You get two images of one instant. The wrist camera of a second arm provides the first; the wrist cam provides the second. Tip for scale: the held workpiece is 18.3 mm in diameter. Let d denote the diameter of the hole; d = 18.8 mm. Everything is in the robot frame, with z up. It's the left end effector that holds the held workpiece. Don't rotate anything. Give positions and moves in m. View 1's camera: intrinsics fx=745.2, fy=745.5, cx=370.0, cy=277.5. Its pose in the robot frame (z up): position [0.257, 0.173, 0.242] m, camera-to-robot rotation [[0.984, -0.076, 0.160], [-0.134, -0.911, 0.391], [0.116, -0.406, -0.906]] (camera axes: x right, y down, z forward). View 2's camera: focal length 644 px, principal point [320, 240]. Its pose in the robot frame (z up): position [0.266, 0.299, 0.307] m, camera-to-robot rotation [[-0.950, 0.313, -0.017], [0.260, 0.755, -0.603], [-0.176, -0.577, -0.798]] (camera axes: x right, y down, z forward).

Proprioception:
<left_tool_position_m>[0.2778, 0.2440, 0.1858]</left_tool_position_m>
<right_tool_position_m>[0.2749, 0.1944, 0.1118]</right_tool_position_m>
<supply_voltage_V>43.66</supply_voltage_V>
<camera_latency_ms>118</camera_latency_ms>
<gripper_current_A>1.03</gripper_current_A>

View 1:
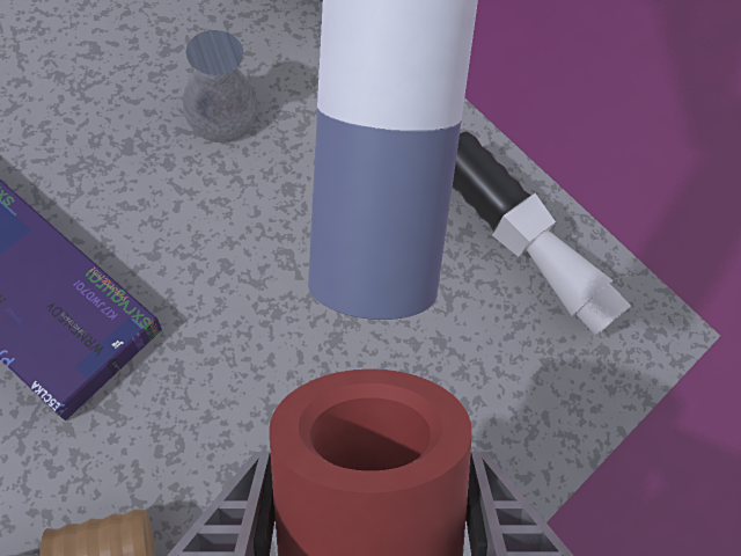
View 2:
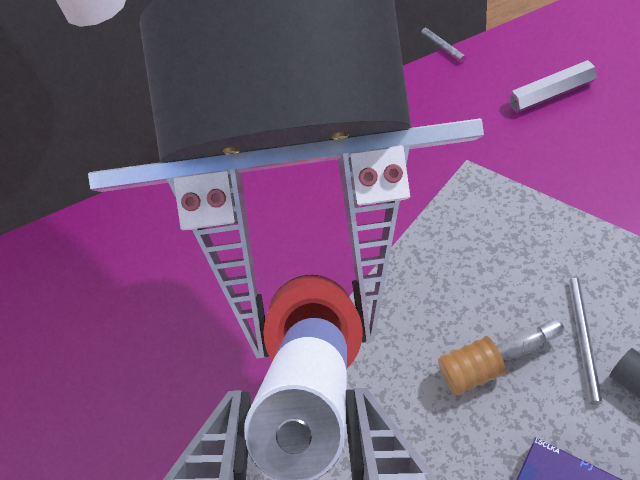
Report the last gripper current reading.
1.03 A
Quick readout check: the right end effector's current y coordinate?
0.1944
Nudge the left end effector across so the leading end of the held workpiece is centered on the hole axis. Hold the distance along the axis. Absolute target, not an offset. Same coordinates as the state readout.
[0.2775, 0.2441, 0.1857]
